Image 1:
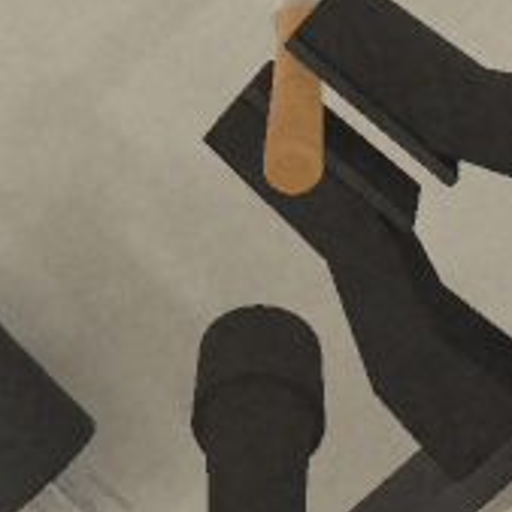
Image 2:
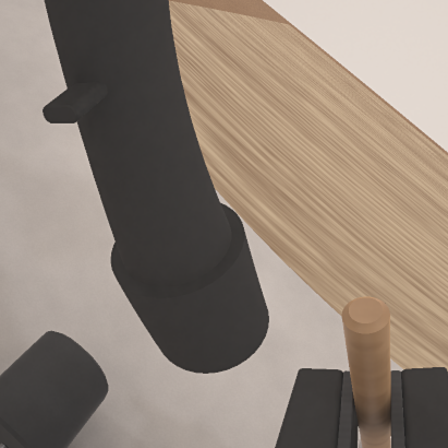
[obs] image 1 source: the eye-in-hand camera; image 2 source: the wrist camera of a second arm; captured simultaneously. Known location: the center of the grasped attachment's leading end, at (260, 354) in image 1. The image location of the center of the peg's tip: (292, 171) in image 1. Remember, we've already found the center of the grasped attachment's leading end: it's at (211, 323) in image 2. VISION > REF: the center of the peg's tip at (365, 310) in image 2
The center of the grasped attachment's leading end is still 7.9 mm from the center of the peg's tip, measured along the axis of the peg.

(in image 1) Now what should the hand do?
Move the grasped attachment 1.9 mm right and 19.0 mm to the near side. Then slide it straight on.
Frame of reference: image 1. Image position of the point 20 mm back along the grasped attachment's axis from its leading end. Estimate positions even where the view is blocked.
(257, 470)
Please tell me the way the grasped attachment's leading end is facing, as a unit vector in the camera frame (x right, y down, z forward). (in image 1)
[-0.03, -0.31, 0.95]
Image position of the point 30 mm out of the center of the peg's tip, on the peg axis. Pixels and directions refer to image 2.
(352, 101)
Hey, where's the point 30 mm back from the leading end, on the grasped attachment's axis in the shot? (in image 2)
(120, 65)
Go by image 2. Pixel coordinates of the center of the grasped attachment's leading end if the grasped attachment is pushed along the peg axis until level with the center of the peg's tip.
(230, 360)
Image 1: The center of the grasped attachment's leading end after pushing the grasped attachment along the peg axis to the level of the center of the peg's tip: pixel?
(263, 316)
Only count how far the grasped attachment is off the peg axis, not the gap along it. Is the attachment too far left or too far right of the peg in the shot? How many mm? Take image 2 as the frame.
Left, 18.8 mm
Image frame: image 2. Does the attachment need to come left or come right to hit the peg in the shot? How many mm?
Right, 18.8 mm
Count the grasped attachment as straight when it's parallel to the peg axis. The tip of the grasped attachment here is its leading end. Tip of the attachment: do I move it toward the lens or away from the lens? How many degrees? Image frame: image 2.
Toward the lens, 2.0°
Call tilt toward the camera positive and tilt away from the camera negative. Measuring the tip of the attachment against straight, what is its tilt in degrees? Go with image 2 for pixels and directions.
-2.0°
